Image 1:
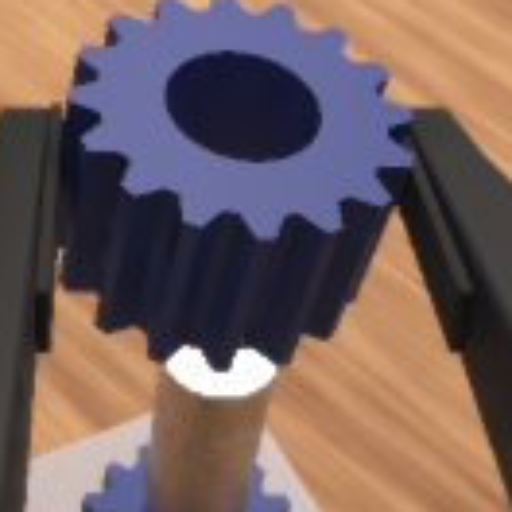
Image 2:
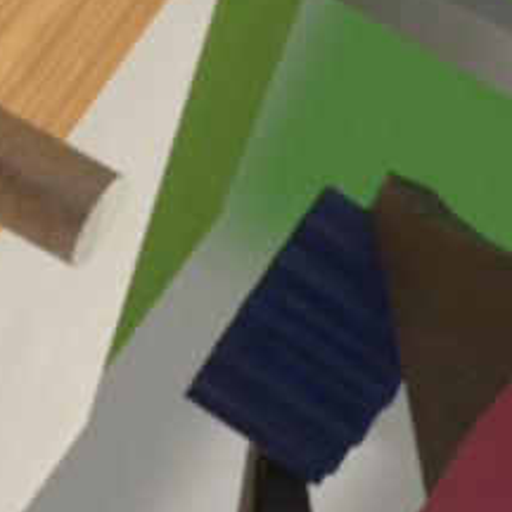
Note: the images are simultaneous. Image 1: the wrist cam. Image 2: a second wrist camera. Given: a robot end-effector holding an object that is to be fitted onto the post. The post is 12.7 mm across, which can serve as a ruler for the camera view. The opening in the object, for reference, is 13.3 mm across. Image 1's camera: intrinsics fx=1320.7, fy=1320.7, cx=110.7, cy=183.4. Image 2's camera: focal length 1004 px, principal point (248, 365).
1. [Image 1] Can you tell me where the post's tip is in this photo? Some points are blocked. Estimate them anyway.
(220, 346)
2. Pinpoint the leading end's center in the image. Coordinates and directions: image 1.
(204, 244)
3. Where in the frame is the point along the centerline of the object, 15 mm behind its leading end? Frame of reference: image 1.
(235, 130)
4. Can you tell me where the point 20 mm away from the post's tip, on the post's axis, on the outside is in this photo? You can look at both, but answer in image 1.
(240, 222)
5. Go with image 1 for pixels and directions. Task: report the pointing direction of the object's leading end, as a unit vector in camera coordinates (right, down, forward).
[-0.13, 0.68, 0.73]
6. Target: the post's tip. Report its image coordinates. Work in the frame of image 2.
(100, 222)
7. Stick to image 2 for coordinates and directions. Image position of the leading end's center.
(255, 291)
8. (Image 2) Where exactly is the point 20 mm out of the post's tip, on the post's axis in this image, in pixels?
(244, 305)
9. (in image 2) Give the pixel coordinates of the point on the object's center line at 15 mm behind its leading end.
(363, 365)
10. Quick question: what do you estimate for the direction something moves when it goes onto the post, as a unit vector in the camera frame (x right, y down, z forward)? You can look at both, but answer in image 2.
[-0.87, -0.50, 0.04]
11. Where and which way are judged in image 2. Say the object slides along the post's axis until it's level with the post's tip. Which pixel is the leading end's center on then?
(100, 203)
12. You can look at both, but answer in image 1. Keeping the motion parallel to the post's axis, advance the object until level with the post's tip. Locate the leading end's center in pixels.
(186, 371)
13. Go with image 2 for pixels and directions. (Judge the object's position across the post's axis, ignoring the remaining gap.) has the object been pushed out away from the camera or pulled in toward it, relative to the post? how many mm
pulled in toward the camera, 5 mm
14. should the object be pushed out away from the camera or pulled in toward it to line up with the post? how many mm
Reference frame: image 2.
pushed out away from the camera, 5 mm
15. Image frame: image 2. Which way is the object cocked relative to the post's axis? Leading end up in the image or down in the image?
up
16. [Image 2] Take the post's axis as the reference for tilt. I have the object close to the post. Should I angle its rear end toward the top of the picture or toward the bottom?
Top
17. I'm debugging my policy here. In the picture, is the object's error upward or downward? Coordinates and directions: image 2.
Upward
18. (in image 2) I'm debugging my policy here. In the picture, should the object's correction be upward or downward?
Downward
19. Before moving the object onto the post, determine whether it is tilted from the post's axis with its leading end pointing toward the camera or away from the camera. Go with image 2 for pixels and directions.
toward
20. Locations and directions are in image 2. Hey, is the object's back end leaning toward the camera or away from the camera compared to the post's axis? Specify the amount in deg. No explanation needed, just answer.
away, 2°
